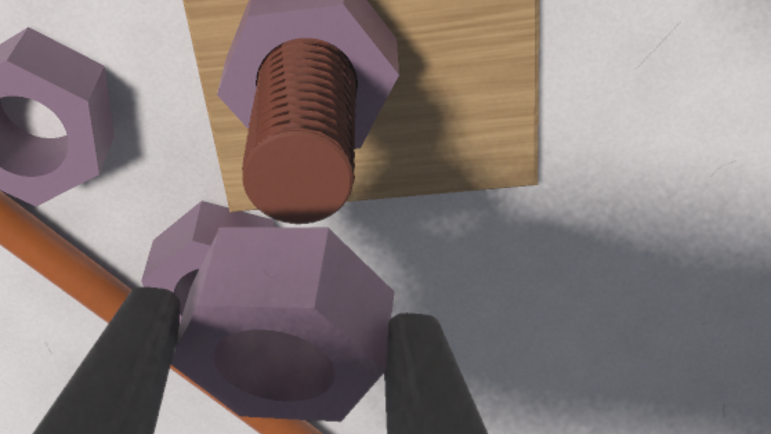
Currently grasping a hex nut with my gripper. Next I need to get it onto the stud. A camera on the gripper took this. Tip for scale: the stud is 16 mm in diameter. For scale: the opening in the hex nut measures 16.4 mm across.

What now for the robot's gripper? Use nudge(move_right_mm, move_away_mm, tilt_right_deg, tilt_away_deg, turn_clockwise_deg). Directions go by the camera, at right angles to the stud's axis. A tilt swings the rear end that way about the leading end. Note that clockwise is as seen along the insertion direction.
nudge(-0.4, -13.9, 5, -12, 0)
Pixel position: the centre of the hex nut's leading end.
[289, 287]
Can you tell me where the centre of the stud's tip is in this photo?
[297, 181]
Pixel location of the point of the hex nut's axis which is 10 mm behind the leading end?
[278, 345]
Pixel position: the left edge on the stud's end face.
[245, 176]
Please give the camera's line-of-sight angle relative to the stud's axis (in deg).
33 degrees
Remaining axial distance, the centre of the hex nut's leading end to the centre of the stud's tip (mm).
6.4 mm
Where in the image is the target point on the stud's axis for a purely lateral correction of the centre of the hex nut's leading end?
[294, 207]
